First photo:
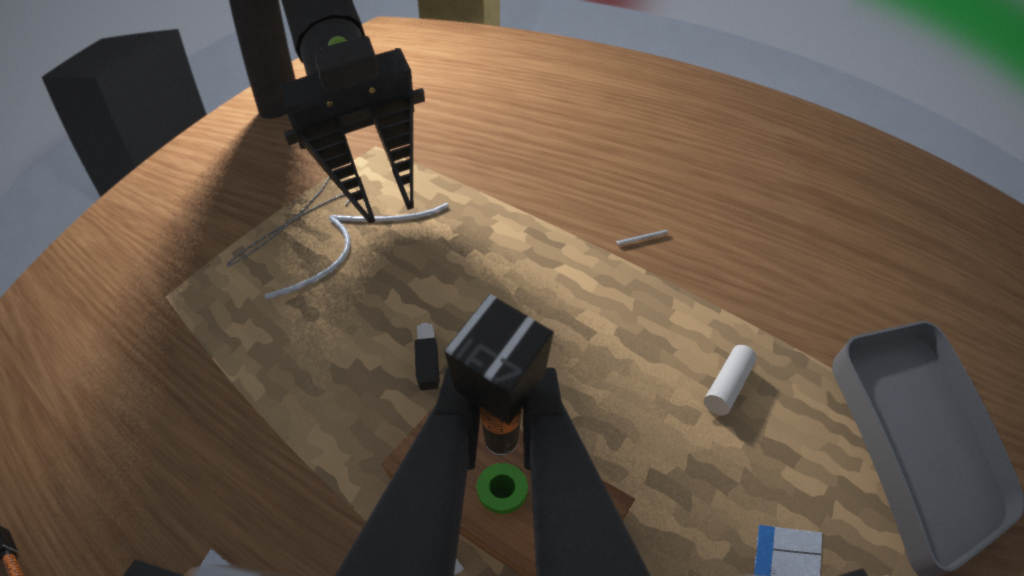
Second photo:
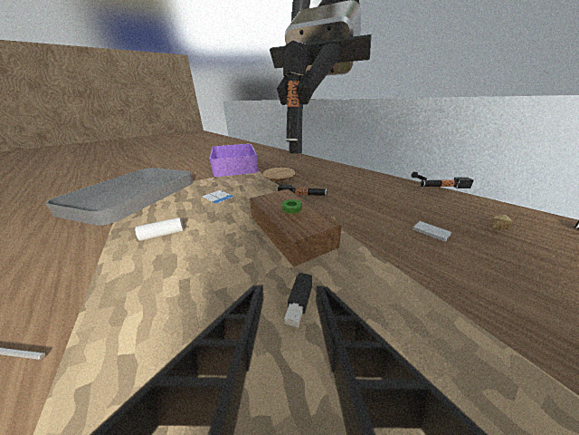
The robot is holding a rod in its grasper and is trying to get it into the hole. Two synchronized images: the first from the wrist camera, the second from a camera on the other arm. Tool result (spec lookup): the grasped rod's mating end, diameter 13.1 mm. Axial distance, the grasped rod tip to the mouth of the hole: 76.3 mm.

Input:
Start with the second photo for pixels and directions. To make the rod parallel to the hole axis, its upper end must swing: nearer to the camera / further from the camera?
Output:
Nearer
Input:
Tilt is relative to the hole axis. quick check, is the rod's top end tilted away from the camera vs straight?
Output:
yes
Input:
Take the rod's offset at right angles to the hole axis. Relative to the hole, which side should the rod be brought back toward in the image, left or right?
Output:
Left
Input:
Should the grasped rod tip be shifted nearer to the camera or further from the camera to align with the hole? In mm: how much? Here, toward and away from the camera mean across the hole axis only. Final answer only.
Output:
Nearer, 5.6 mm
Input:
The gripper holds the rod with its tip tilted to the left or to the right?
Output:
The tip is tilted to the left.
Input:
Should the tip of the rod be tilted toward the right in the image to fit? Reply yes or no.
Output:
yes
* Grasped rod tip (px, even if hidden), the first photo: [501, 439]
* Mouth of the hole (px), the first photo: [502, 486]
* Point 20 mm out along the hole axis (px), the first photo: [501, 473]
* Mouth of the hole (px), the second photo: [291, 203]
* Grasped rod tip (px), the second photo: [291, 142]
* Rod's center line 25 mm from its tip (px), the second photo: [292, 118]
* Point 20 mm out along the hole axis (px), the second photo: [291, 189]
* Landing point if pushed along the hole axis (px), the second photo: [292, 201]
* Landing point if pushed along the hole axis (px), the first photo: [504, 496]
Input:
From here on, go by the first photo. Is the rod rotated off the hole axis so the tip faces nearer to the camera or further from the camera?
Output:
Further
